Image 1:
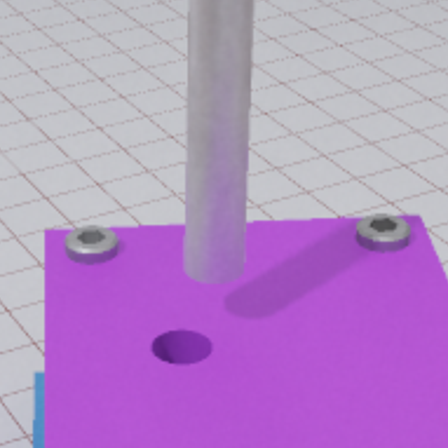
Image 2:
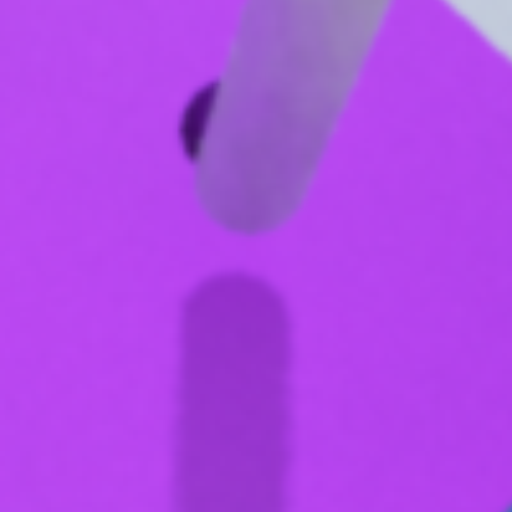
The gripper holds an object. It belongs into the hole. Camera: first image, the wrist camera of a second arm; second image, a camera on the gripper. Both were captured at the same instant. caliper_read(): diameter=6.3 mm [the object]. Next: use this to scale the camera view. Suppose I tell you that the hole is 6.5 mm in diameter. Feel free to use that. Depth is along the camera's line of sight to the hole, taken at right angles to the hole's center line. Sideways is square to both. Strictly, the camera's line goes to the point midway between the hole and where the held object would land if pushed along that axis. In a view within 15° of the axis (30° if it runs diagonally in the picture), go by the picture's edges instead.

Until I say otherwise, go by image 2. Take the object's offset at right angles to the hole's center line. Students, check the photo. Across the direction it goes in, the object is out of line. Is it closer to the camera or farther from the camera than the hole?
Closer

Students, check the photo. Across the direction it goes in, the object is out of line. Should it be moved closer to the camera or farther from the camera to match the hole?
Farther
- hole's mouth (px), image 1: (181, 346)
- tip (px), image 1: (214, 268)
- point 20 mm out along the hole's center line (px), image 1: (181, 179)
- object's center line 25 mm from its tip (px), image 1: (220, 46)
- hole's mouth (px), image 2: (236, 131)
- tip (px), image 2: (249, 179)
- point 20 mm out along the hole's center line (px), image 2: (276, 15)
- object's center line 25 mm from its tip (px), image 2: (302, 38)
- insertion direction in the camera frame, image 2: [-0.01, 0.21, 0.98]
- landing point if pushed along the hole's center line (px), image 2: (236, 216)
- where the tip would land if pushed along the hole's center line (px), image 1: (213, 327)

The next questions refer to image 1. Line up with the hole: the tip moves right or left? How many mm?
left, 3.3 mm
